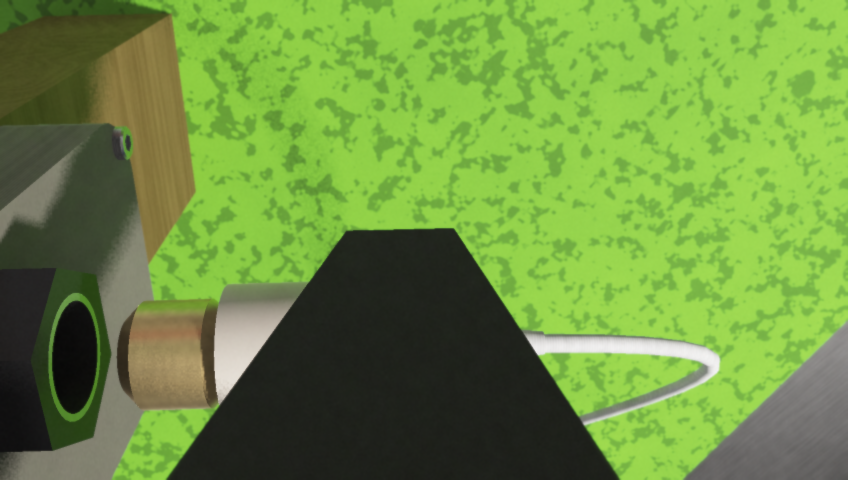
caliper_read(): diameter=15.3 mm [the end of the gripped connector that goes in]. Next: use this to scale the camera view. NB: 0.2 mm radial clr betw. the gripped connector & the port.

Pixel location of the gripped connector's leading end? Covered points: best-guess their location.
(130, 355)
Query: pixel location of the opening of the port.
(75, 356)
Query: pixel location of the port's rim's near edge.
(51, 357)
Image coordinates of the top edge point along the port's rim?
(77, 300)
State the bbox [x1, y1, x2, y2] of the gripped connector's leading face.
[116, 317, 142, 394]
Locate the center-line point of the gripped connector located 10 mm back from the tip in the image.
(201, 353)
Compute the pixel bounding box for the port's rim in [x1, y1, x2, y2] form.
[51, 300, 97, 413]
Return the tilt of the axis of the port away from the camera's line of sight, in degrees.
68
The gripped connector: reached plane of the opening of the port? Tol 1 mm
no
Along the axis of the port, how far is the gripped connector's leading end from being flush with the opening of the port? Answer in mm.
7.6 mm
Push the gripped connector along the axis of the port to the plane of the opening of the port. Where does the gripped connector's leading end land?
(75, 357)
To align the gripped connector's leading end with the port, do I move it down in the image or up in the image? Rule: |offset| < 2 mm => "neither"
neither
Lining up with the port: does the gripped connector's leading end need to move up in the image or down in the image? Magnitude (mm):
0.1 mm up
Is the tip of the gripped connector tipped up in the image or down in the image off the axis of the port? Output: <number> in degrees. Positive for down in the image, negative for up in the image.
0
